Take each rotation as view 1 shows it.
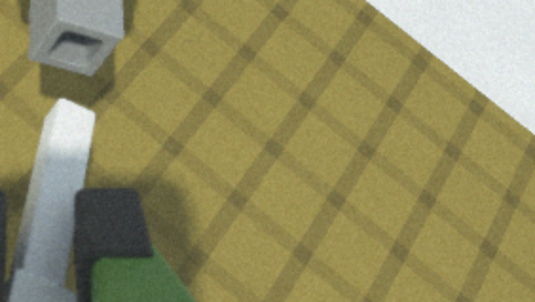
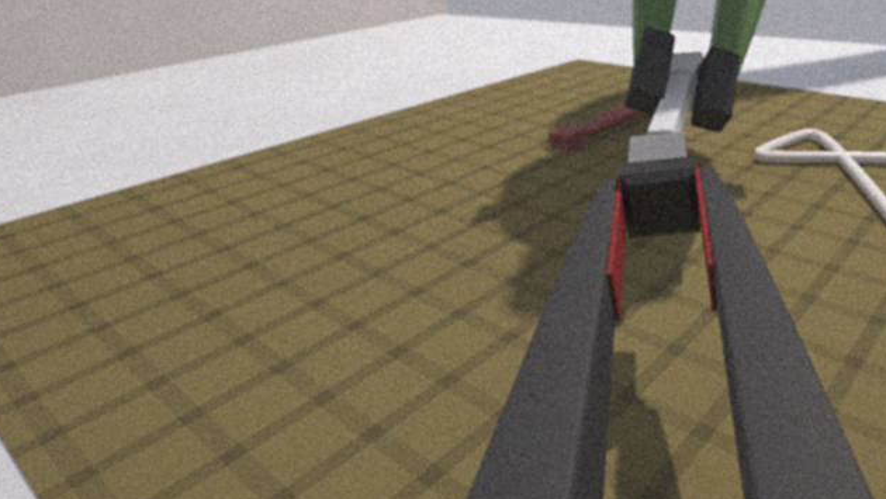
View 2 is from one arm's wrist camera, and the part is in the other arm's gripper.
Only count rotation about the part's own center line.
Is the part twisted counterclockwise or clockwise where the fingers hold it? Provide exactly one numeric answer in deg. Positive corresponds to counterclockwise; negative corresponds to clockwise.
-25
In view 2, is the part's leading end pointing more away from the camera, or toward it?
Toward
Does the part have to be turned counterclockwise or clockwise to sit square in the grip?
Counterclockwise
